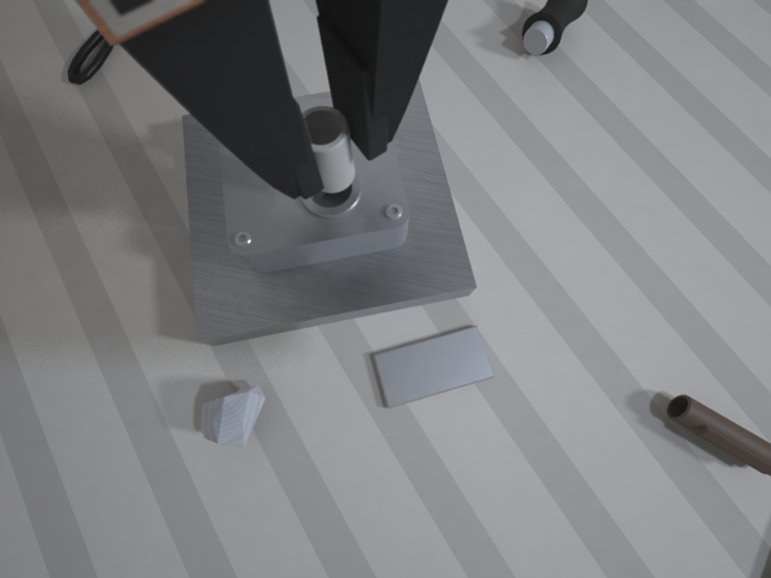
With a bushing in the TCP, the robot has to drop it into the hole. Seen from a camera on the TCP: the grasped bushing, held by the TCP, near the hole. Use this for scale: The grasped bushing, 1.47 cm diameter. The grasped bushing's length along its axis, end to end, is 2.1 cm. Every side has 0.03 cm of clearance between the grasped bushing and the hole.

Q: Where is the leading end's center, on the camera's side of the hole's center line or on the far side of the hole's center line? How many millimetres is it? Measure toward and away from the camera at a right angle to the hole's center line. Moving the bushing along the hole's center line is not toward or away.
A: 0.2 mm to the far side
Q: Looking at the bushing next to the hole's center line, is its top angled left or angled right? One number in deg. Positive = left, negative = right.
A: 0
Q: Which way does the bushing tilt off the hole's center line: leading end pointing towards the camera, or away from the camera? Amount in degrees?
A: 0°
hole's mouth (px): (330, 187)
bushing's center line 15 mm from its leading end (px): (324, 142)
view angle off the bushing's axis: 34°
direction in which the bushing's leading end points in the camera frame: [0.00, 0.26, 0.97]
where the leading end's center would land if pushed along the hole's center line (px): (335, 185)
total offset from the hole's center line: 2.0 mm
